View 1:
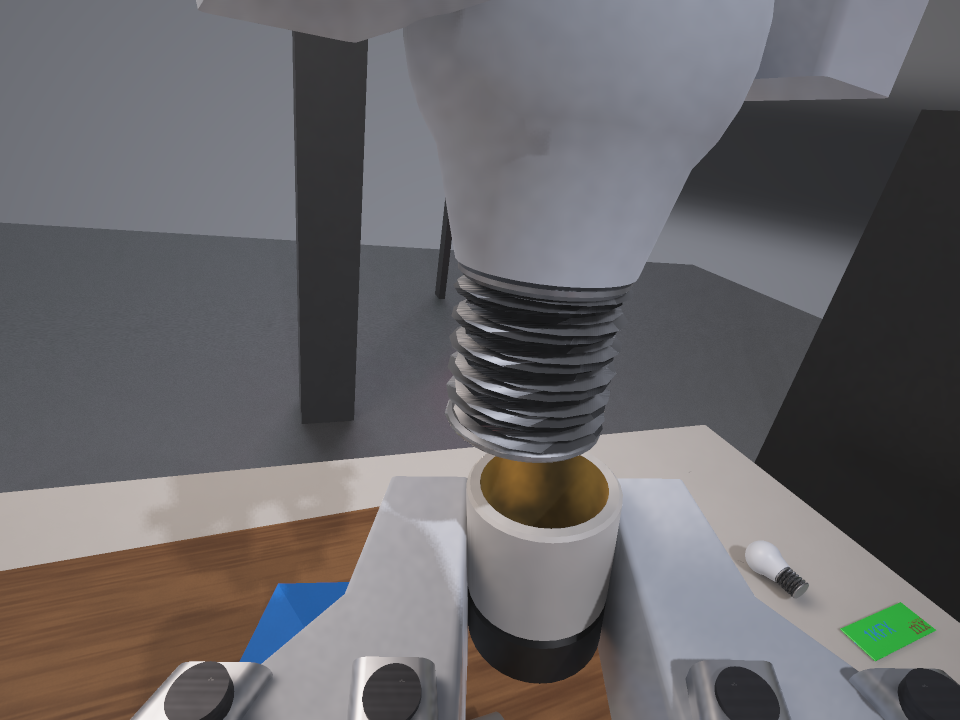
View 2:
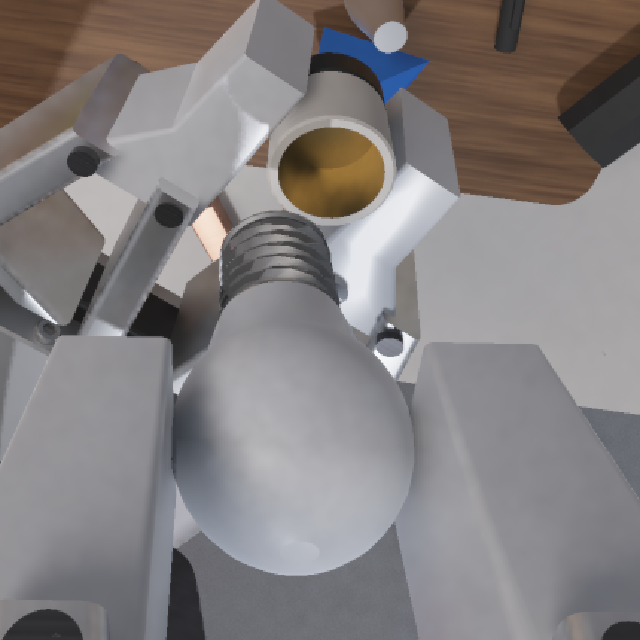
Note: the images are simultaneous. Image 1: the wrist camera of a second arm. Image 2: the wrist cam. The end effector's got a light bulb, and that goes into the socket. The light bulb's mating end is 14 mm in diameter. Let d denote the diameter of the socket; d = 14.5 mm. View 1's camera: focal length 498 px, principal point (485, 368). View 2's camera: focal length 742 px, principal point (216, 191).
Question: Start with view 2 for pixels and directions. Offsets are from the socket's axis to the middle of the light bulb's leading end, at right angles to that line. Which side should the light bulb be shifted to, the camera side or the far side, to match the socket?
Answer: The camera side, 4.1 mm.
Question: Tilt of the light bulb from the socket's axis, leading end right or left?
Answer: Left
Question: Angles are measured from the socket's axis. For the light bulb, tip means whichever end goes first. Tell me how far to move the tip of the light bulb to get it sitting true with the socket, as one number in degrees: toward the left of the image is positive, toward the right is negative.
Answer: -5.5°
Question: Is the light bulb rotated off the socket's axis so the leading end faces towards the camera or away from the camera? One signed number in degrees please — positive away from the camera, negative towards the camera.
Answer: -0.8
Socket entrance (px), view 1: (543, 482)
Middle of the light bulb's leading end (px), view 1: (522, 421)
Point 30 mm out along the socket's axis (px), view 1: (564, 206)
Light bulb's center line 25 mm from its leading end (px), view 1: (568, 102)
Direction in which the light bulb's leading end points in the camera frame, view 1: [-0.09, 0.91, 0.40]
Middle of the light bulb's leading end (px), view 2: (274, 253)
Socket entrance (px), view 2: (330, 174)
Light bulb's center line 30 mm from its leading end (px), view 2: (291, 452)
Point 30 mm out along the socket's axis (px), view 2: (336, 323)
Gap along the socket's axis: 12.8 mm
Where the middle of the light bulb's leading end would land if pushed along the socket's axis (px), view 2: (278, 198)
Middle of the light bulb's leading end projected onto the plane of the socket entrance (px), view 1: (517, 530)
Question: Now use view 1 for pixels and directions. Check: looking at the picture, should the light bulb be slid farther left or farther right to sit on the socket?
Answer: Farther right
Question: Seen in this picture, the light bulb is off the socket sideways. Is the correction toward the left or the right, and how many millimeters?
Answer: Toward the right, 2.5 mm
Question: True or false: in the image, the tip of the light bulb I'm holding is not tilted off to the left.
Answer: False
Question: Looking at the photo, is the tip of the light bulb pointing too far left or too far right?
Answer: It's pointing too far left.
